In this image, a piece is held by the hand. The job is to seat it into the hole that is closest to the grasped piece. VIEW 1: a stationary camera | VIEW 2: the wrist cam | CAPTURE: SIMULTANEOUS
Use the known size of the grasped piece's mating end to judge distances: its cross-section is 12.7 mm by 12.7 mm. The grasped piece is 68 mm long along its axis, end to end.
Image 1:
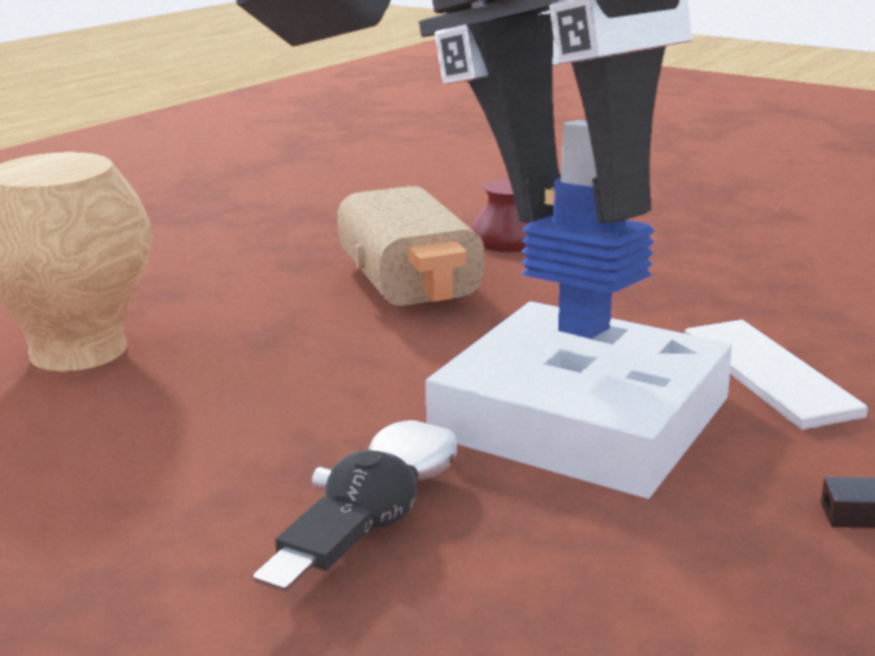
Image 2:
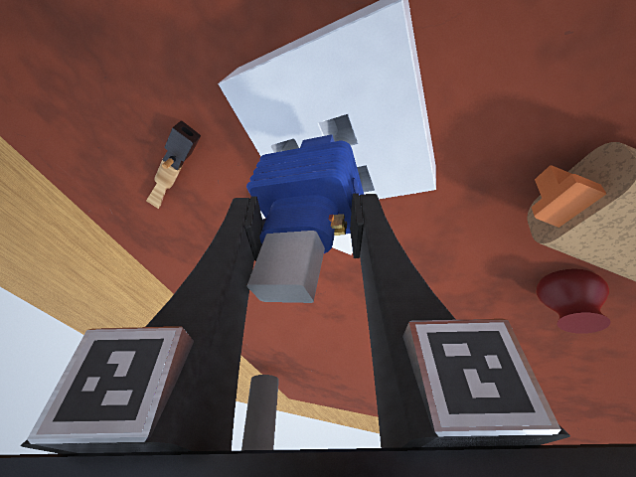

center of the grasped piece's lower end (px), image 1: (583, 330)
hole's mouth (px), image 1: (570, 360)
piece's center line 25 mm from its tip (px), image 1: (587, 257)
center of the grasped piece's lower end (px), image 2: (322, 149)
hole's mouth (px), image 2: (337, 133)
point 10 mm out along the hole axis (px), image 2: (333, 145)
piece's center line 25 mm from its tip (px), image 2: (310, 190)
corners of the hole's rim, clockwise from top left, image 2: (318, 123), (347, 114), (357, 143), (329, 150)
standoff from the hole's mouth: 12.1 mm
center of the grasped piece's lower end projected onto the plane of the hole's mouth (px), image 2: (328, 135)
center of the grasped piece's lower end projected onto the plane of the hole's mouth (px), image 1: (582, 363)
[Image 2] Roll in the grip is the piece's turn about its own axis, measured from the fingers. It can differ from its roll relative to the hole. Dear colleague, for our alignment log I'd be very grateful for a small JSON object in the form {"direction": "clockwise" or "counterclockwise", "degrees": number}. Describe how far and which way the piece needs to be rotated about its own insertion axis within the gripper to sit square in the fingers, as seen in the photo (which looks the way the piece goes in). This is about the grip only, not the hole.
{"direction": "clockwise", "degrees": 17}
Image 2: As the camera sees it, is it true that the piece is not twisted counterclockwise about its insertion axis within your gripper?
No
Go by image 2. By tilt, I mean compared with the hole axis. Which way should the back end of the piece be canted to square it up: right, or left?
It should be canted left.
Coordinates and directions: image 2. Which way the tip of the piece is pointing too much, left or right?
It points too much to the left.
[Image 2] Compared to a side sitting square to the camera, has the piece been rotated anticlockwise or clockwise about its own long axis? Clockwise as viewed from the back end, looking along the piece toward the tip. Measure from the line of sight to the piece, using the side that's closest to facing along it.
anticlockwise
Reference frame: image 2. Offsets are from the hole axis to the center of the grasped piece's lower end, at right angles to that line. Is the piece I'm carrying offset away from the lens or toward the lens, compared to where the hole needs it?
It's offset away from the lens.
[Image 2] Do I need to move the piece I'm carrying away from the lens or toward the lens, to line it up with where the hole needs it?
I need to move it toward the lens.
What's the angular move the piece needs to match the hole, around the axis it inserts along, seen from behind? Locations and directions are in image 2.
6 degrees counterclockwise
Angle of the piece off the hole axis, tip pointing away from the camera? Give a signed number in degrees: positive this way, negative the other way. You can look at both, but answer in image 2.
-3
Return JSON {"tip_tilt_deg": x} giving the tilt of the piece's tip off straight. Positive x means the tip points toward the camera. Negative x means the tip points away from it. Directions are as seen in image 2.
{"tip_tilt_deg": 3}
